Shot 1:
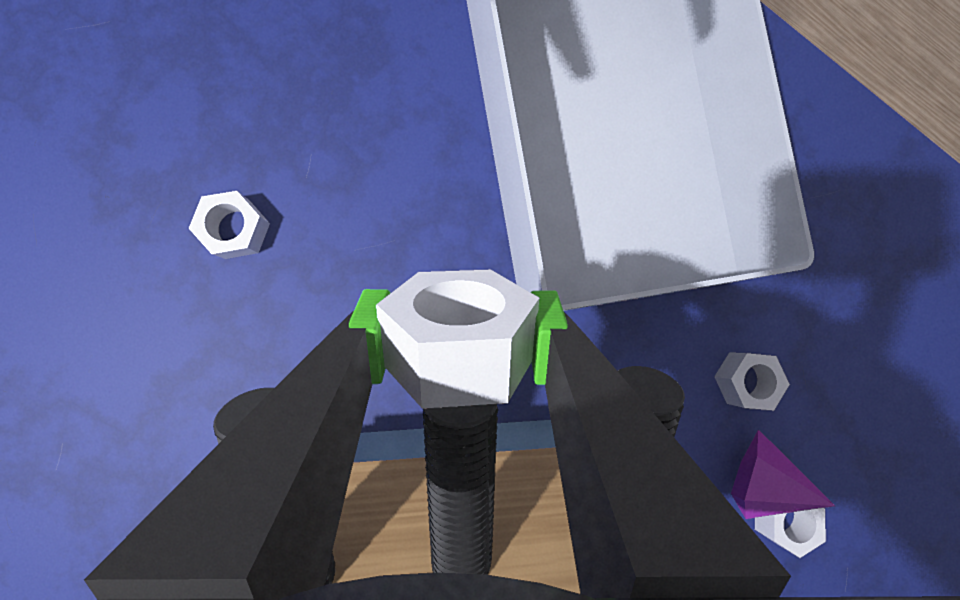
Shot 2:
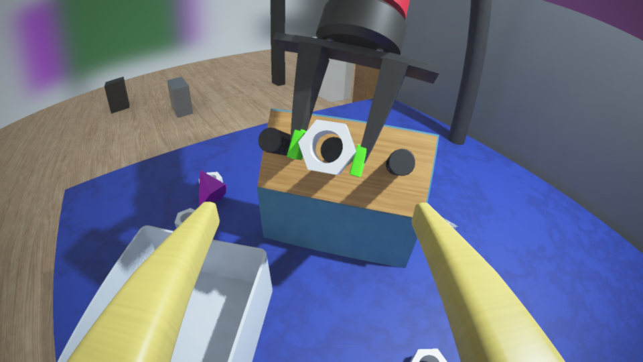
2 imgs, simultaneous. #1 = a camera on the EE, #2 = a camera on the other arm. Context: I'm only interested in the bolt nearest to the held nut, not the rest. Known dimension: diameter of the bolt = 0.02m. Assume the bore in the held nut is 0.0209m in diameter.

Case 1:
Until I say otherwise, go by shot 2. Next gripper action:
It's lined up and straight, so slide it straight on.

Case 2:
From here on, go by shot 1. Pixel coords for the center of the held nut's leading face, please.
(459, 362)

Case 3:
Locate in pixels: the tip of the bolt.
(460, 398)

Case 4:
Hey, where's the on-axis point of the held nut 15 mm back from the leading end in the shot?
(459, 308)

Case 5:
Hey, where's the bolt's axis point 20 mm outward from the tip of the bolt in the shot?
(459, 332)

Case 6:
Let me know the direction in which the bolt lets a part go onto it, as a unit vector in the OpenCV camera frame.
[-0.01, 0.87, 0.48]

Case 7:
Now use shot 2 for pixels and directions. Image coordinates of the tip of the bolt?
(333, 150)

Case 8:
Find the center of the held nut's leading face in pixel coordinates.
(330, 148)

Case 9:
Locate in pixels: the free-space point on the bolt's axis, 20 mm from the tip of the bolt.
(328, 147)

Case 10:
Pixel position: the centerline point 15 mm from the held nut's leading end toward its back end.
(326, 146)

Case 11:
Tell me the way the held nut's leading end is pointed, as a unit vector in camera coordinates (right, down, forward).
[0.19, -0.03, 0.98]

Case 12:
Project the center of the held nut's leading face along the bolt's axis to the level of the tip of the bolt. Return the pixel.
(333, 150)

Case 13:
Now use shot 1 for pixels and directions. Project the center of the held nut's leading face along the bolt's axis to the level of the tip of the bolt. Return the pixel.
(460, 398)
